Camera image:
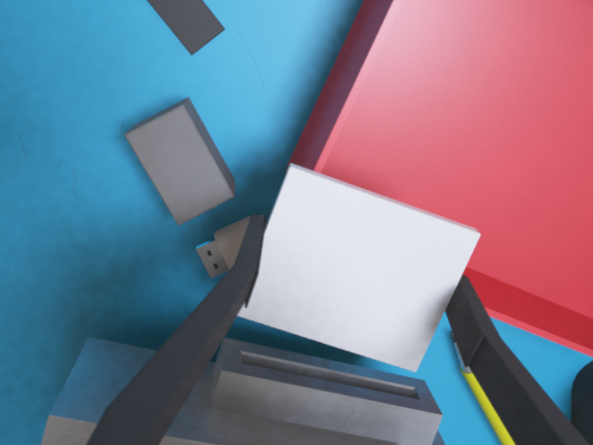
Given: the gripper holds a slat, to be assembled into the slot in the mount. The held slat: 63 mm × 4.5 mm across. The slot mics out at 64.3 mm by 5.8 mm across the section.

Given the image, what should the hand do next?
Swing the slat's tail end 4 degrees to the left and 2 degrees away from the viewer, pivoting on its leading end. Turn it 4 degrees anticlockwise, as seen from its tail end. Shift the slat 6 mm to the right and 11 mm away from the viewer. Then guide it straight in.
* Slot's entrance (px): (331, 375)
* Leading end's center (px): (325, 340)
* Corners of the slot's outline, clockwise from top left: (242, 352), (413, 388), (418, 398), (242, 362)
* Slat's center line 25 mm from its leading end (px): (354, 273)
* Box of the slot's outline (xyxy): [242, 352, 418, 398]
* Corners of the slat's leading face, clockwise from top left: (234, 307), (412, 364), (415, 372), (233, 314)
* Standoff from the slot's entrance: 17 mm
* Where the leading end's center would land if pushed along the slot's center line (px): (310, 386)
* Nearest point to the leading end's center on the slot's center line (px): (346, 331)
